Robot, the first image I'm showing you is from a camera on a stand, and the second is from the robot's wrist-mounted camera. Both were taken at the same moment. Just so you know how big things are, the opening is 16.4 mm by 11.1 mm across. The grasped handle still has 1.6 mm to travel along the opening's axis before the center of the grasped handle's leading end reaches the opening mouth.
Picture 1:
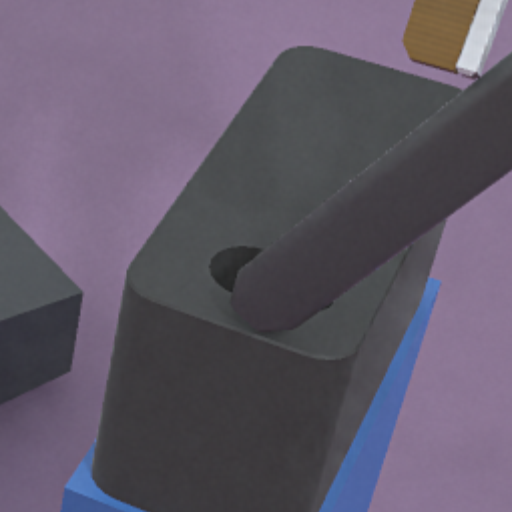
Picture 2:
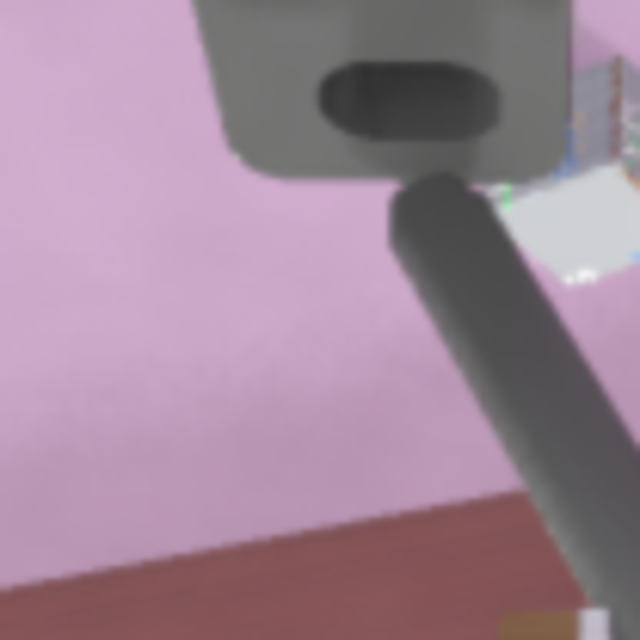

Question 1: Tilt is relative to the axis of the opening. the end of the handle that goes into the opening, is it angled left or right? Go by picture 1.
left

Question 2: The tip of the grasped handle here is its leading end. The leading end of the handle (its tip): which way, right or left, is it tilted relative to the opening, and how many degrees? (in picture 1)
Left, 28°

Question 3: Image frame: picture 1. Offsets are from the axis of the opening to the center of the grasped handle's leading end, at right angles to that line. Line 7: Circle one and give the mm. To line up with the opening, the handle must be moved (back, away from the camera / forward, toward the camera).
Back, away from the camera, 10 mm

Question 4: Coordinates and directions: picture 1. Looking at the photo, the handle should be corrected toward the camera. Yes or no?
No

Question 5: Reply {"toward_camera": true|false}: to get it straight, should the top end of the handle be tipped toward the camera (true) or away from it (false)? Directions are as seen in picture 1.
{"toward_camera": false}
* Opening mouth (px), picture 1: [272, 279]
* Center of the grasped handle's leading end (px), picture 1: [249, 313]
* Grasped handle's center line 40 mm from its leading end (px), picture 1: [478, 137]
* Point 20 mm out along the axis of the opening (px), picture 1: [303, 152]
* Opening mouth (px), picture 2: [411, 102]
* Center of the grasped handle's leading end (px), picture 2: [419, 188]
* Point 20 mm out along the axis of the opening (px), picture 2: [391, 296]
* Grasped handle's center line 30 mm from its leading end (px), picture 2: [575, 454]
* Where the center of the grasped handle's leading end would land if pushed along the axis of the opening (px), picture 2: [420, 174]
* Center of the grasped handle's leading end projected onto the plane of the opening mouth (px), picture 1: [246, 323]

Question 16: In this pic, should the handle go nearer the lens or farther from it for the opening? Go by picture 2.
Nearer

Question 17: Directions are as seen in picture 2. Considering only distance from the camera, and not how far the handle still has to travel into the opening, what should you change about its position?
Move it closer to the camera
